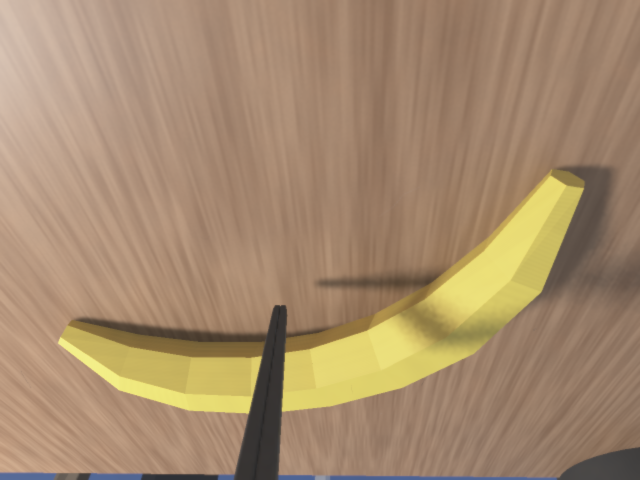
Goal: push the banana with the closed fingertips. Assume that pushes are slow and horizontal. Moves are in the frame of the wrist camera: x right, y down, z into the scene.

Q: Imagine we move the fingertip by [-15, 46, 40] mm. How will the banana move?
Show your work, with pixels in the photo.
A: The push goes from [280, 308] to [255, 395].
In the photo, it goes mostly down.
The center of mass is at [311, 349].
The push's line passes left of the center of mass.
Pushing down, left of the center of mass, turns it counterclockwise.
Answer: It slides, and turns counterclockwise by about 20° (seen from above).
